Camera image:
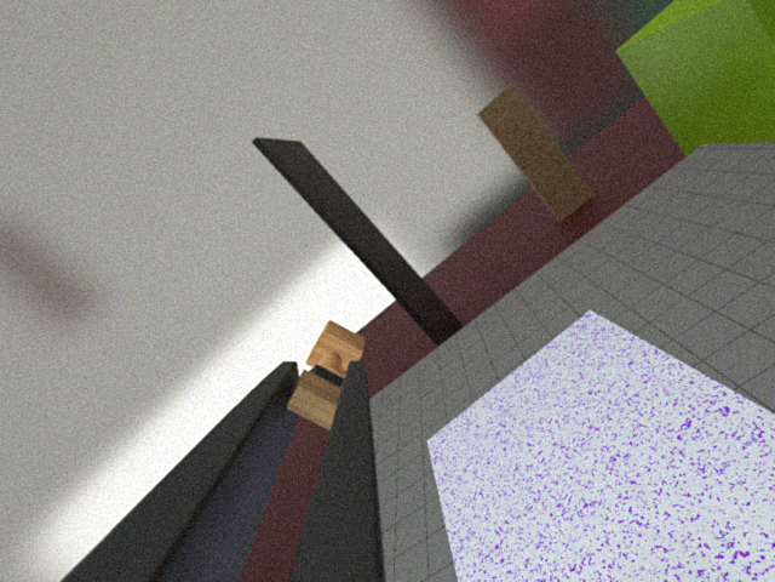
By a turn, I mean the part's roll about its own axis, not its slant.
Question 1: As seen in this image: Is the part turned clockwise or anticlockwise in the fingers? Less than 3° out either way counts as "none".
Clockwise

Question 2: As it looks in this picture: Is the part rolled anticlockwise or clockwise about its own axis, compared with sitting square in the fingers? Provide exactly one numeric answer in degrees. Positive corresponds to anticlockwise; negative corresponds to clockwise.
-30

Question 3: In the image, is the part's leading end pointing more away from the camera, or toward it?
Away

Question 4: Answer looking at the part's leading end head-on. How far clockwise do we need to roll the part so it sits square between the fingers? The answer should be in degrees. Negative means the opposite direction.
30

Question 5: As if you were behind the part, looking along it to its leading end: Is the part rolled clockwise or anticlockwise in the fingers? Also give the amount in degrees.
30° clockwise
